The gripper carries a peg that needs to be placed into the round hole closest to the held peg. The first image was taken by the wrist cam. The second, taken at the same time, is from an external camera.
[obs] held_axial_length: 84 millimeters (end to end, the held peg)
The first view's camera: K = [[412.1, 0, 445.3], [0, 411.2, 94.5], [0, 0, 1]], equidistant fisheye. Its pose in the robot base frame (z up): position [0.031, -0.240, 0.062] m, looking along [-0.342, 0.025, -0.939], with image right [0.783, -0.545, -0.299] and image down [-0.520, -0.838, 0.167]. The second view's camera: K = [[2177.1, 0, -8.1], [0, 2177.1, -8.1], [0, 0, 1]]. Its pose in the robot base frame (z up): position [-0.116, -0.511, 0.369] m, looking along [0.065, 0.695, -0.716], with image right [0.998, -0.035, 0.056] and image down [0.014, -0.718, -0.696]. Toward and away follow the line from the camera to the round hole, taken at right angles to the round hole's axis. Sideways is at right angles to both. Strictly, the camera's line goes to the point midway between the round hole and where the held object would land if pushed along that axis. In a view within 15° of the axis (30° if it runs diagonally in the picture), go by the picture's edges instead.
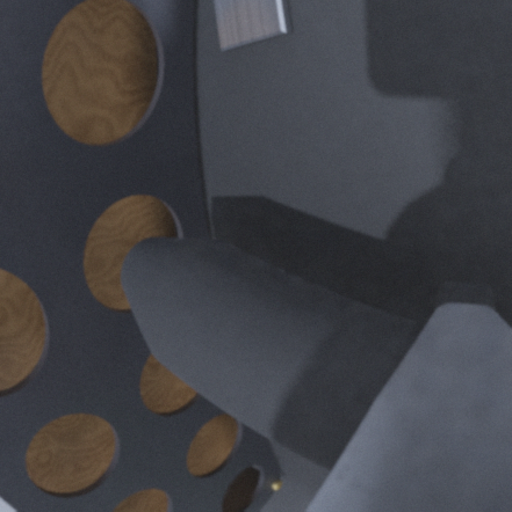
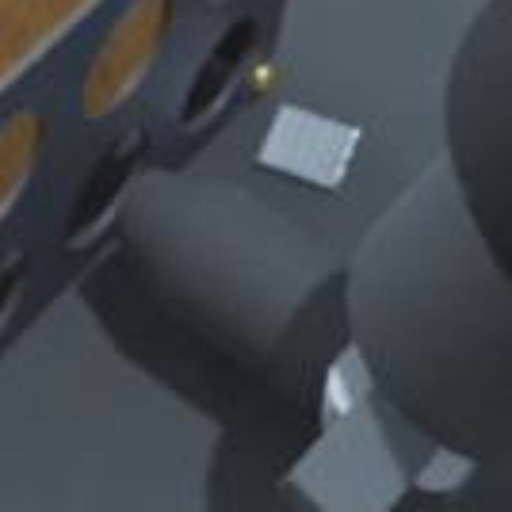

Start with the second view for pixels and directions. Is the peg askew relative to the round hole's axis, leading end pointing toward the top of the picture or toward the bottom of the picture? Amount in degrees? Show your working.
Leading end at [135, 201]
50 mm back along its center line: [339, 339]
If it were straight, that would be at [344, 333]
The difference has a component of 7.9 px toward the bottom of the picture
At about 5.18 px/mm, that's 7.9 / 5.18 = 1.5 mm
Its back end leans asin(1.5 / 50) = 2° that way, so its leading end points toward the top of the picture
Answer: Up, 2°
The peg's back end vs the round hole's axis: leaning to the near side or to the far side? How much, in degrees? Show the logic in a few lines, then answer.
If it were straight, the peg would be seen about 72° from end-on
It's seen about 71° from end-on
Its back end leans 72 - 71 = 1° to the near side, so its leading end points to the far side
Answer: Near side, 1°
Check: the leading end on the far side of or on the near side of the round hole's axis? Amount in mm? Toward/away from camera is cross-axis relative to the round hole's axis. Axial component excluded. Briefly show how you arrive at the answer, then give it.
The second view: leading end at [135, 201], round hole at [108, 187]
The first view: leading end at [150, 270], round hole at [137, 256]
Let g be the gap along the axis, d the offset away from the second view's camera, and s the offset downward in the second view
s ≈ -0.6 mm
In the second view it looks 6.1 mm out along the axis: 0.95 g + 0.31 d = 6.1
In the first view it looks 0.9 mm across the axis (down is positive): -1.0 d - 0.02 s = 0.9
Solving: g = 6.7 mm, d = -0.9 mm
Answer: Near side, 0.9 mm
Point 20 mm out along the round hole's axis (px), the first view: [192, 294]
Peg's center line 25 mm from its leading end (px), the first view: [232, 326]
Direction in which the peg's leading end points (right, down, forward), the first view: [-0.95, -0.18, 0.27]
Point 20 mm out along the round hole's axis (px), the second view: [188, 238]
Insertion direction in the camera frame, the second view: [-0.78, -0.47, 0.40]
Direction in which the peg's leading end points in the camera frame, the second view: [-0.76, -0.50, 0.42]
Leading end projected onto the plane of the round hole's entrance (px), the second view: [108, 184]
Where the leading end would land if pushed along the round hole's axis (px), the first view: [133, 258]
